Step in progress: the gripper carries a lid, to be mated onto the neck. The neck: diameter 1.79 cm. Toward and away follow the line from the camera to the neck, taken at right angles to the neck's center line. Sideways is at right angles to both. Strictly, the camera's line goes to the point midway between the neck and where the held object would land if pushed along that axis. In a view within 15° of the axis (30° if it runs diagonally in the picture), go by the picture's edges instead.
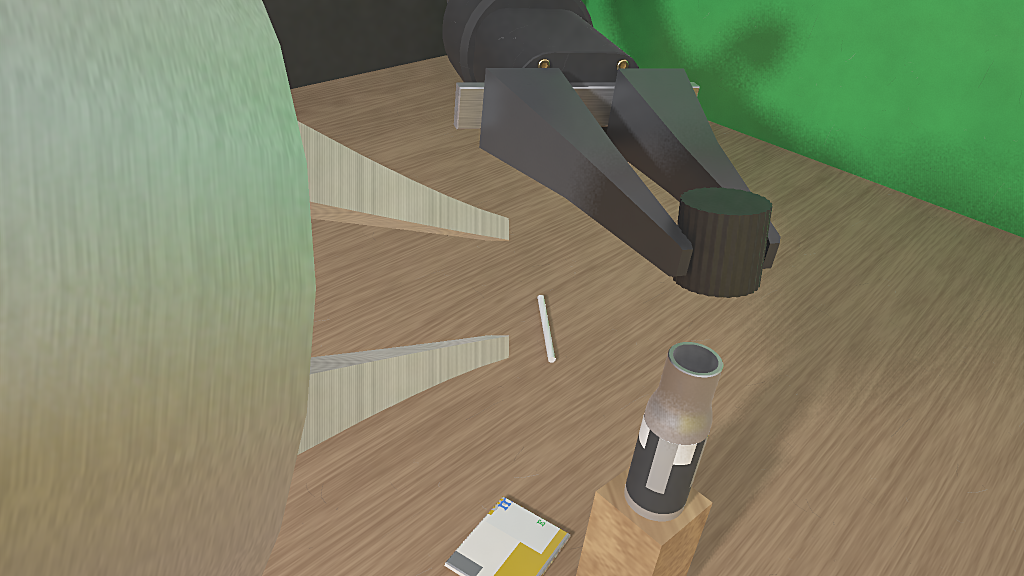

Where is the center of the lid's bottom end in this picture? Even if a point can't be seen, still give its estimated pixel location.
(715, 279)

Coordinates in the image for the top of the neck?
(695, 358)

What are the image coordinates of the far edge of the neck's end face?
(700, 343)

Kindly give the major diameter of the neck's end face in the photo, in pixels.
57

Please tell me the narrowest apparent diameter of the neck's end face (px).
32

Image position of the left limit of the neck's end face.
(668, 350)

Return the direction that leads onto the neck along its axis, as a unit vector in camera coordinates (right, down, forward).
[-0.10, 0.83, 0.55]

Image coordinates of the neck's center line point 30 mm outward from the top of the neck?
(718, 280)

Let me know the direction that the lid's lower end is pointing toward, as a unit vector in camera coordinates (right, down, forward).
[-0.01, 0.91, 0.42]

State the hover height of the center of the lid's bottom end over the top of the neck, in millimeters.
30.8

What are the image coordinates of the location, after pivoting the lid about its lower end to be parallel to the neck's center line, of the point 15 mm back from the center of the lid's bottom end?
(728, 236)

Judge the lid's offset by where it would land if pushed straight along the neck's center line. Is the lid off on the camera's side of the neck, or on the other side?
the camera's side

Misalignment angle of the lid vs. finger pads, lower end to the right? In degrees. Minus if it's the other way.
+2

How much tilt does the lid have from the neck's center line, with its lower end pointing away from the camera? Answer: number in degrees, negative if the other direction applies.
-7

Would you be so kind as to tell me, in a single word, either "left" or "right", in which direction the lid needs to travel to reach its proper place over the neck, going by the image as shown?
right

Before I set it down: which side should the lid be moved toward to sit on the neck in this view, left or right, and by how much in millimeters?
Right, 1.0 millimeters

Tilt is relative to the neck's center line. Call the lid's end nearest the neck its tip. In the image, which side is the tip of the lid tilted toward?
Right

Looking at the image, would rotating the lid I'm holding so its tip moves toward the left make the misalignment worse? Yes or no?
No
